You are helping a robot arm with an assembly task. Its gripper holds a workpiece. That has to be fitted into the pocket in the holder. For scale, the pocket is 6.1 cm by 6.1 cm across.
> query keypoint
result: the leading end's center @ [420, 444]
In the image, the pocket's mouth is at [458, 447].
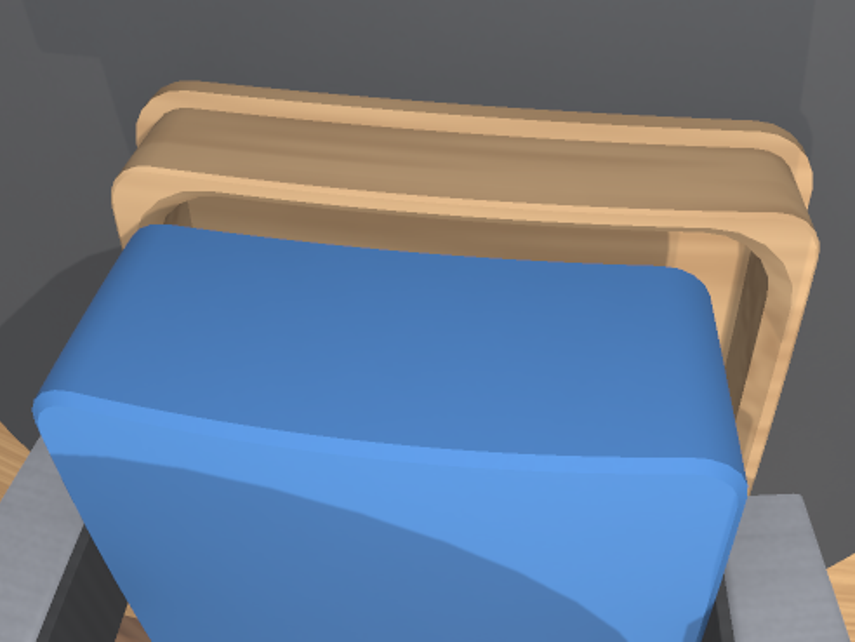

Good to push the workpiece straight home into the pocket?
No. Shift the workpiece 4.1 mm right and 2.0 mm farther from the camera. Then slide it straight in.
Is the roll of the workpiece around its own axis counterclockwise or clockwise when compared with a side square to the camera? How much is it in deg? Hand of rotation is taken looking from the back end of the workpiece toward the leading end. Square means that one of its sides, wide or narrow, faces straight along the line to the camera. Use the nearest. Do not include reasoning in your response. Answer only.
Counterclockwise, 8°
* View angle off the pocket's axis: 51°
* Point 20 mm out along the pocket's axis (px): [444, 600]
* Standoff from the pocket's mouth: 1.9 mm
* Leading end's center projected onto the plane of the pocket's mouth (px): [422, 430]
